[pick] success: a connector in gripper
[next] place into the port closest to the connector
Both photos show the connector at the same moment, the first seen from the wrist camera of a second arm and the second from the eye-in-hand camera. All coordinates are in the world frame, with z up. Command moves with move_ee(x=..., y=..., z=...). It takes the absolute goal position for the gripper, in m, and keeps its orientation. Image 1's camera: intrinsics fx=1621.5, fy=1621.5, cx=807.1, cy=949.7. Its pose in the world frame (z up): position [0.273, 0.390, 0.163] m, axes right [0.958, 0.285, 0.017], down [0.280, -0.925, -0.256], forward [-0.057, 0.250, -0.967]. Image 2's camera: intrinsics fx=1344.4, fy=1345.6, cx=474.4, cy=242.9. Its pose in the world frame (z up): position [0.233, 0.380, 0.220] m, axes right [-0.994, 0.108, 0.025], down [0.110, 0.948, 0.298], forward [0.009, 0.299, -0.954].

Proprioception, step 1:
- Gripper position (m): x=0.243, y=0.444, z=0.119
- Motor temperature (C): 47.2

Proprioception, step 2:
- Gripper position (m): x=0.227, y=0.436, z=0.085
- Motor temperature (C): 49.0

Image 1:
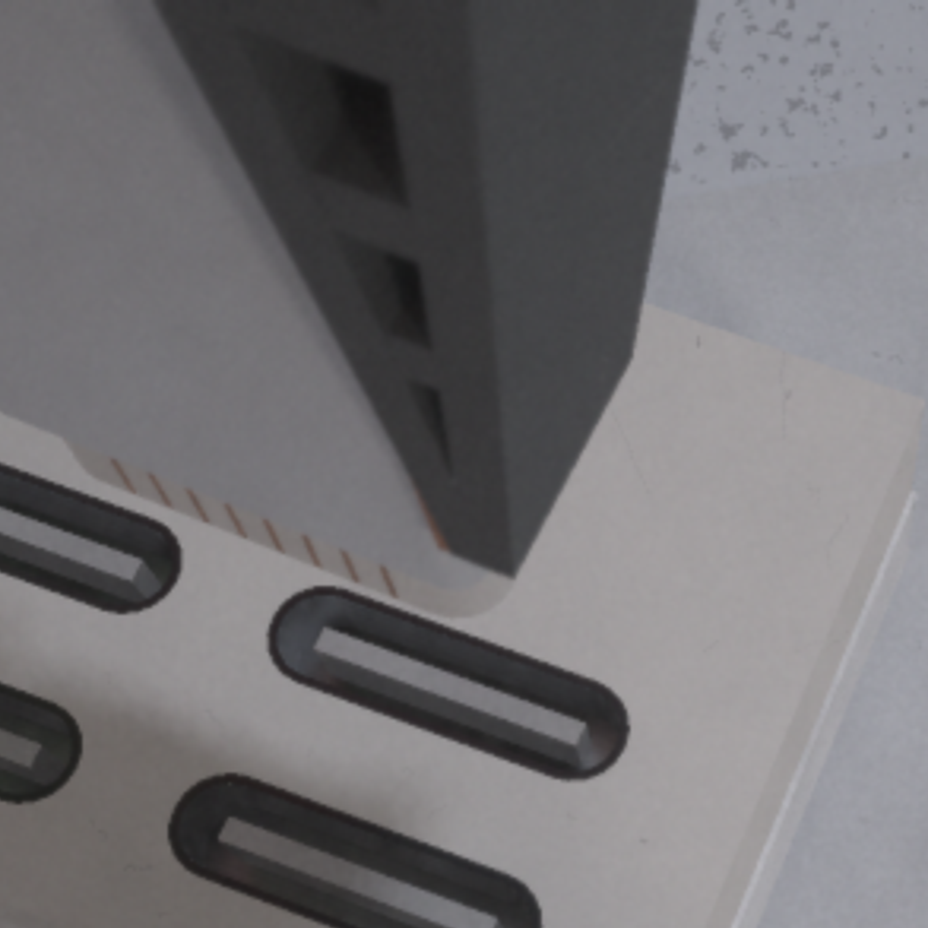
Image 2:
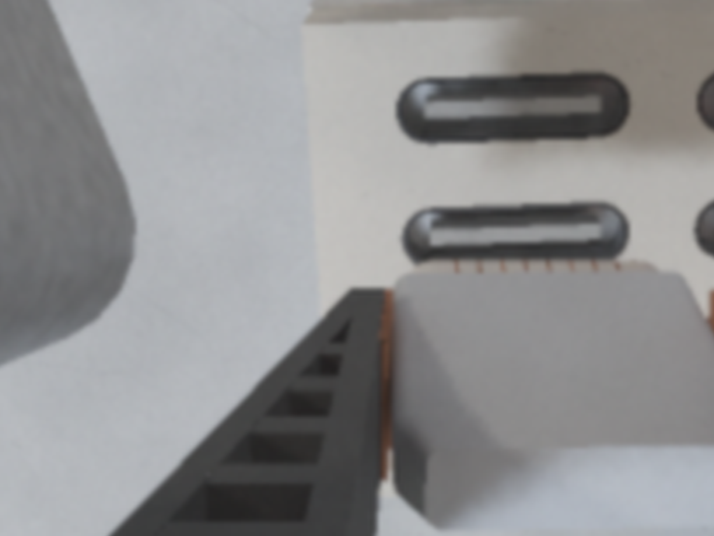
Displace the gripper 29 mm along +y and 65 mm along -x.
move_ee(x=0.162, y=0.465, z=0.085)

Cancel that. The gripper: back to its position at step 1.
move_ee(x=0.243, y=0.444, z=0.119)
